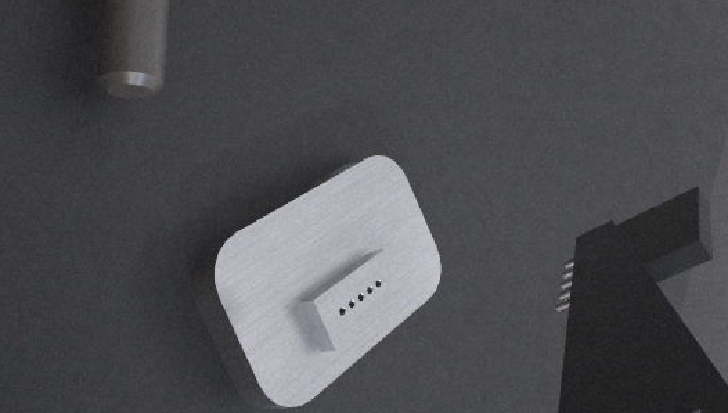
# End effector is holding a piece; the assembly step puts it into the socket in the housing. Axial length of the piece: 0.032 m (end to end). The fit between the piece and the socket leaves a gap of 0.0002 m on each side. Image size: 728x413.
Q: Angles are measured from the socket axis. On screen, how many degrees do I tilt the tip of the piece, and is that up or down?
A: 14°, up
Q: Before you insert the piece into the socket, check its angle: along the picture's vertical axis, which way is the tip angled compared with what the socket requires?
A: Down
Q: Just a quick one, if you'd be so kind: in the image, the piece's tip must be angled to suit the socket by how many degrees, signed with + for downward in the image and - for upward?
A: -14°
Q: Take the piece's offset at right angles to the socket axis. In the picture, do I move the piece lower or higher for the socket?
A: Move it higher in the picture.
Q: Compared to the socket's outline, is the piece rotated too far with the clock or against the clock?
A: against
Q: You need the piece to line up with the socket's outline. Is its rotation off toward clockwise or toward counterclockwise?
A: It's off toward counterclockwise.
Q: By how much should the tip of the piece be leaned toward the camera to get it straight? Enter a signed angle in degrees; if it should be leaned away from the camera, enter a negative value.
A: -9°
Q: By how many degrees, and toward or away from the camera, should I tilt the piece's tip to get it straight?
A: 9 degrees, away from the camera.
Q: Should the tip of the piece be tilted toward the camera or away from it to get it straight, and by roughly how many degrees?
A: Away from the camera, 9°
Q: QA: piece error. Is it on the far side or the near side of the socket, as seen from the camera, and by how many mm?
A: Far side, 1.3 mm
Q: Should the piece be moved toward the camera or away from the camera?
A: toward the camera
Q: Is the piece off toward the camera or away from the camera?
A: away from the camera
